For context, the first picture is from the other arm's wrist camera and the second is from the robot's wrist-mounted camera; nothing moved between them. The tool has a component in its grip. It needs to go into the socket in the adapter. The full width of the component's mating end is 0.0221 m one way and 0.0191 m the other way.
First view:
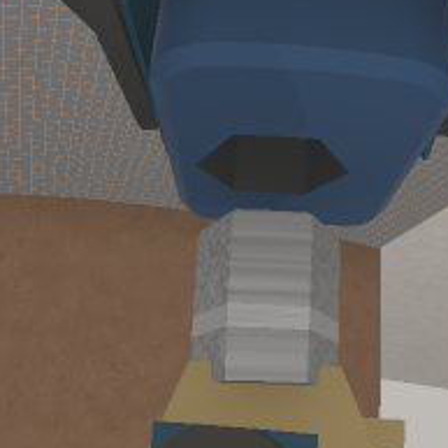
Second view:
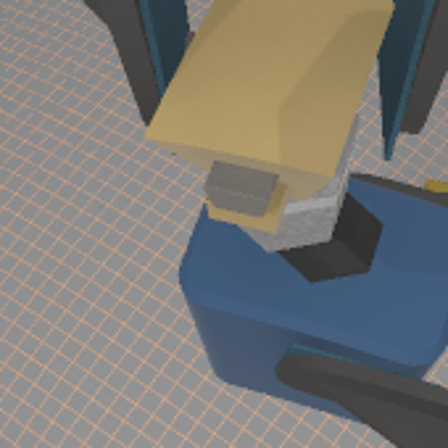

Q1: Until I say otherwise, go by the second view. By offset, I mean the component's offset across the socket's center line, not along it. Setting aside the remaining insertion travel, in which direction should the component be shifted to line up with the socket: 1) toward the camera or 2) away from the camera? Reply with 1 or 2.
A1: 1

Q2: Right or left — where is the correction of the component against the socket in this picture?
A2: Right
